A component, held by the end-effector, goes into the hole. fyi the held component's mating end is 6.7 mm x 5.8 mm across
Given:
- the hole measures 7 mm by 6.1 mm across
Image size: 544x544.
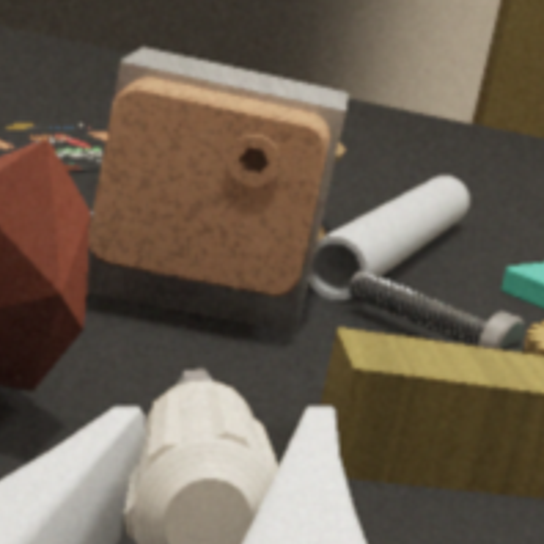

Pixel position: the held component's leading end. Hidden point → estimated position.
(195, 387)

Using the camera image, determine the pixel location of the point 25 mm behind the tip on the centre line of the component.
(197, 409)

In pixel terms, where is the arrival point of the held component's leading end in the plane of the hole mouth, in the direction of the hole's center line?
(243, 256)

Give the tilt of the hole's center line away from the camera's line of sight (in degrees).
12

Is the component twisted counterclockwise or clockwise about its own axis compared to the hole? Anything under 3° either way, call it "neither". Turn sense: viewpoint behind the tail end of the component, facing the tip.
Counterclockwise

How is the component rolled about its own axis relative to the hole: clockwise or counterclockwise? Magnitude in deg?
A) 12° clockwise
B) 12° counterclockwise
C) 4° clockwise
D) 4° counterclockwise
B

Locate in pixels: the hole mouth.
(253, 161)

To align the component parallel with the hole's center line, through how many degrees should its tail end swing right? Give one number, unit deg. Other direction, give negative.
-8

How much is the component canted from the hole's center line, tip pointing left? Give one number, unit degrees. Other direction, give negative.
8

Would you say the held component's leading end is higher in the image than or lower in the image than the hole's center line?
Lower

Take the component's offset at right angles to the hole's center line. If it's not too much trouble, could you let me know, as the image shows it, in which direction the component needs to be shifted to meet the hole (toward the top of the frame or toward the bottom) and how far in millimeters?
Toward the top of the frame, 23 mm

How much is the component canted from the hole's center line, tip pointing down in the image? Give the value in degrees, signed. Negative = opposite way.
12

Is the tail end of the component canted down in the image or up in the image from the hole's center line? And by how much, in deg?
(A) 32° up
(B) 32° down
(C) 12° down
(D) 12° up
D

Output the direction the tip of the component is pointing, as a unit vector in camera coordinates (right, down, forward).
[-0.25, 0.01, 0.97]

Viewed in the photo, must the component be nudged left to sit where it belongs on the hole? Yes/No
No

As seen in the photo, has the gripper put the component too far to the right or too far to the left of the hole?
It has put it too far to the left.

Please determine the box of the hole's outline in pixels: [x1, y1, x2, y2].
[238, 147, 268, 175]
